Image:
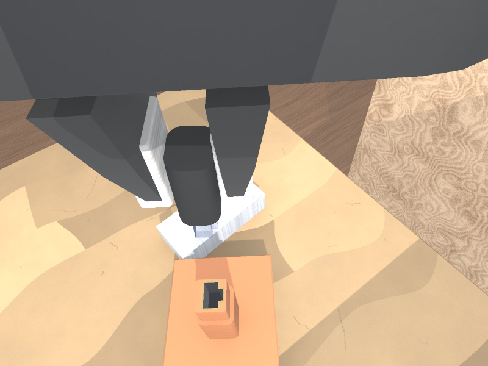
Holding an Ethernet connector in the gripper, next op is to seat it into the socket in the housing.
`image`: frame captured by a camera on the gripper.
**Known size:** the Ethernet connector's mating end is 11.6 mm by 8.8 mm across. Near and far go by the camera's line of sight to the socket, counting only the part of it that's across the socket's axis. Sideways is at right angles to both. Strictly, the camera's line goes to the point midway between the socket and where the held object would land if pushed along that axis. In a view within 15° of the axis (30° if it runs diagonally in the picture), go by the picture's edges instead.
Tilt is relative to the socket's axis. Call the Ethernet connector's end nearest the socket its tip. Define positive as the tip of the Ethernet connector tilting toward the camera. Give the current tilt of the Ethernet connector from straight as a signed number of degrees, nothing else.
-3

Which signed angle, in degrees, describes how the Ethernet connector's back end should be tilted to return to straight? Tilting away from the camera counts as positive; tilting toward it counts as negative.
+3°

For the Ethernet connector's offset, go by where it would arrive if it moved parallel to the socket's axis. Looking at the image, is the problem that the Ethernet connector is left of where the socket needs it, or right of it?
It's right of it.

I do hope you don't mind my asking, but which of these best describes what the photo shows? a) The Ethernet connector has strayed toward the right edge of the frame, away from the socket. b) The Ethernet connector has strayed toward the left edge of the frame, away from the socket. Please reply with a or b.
a

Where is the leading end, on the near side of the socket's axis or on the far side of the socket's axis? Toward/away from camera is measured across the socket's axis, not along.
Far side

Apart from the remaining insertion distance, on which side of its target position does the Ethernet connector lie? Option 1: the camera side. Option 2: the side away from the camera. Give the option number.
2

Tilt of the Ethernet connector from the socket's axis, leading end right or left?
Left

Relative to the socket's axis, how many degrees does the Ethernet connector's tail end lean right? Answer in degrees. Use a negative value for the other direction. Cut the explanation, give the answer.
4
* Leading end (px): (204, 224)
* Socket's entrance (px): (210, 295)
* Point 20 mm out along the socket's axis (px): (203, 280)
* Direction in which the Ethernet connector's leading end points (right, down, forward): [-0.01, 0.57, 0.82]
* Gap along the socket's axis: 41.6 mm
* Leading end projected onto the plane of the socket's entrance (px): (218, 264)
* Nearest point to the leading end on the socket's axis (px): (193, 260)
